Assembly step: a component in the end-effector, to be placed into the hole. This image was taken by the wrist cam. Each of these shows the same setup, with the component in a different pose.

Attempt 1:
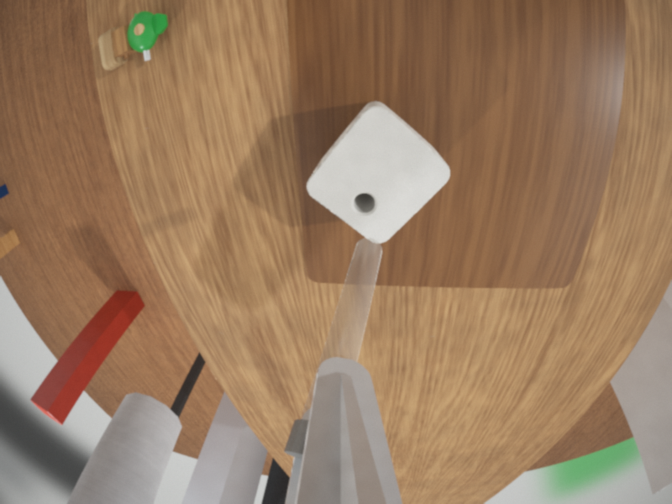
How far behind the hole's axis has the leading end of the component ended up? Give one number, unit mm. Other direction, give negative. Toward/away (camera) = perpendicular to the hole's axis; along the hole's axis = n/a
0.6

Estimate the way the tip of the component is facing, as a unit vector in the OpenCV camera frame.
[0.25, -0.66, 0.71]

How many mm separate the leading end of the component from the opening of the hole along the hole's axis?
49.3 mm

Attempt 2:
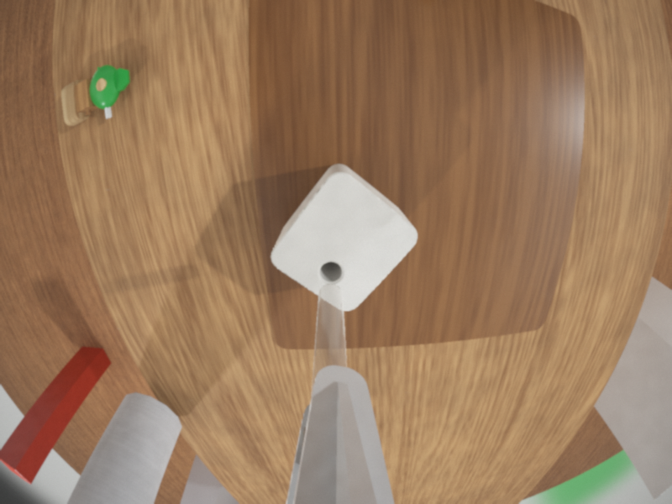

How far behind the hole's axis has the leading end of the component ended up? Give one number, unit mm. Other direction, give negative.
0.0

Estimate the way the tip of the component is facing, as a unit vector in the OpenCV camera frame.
[-0.01, -0.38, 0.92]

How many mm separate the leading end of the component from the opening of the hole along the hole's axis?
23.9 mm
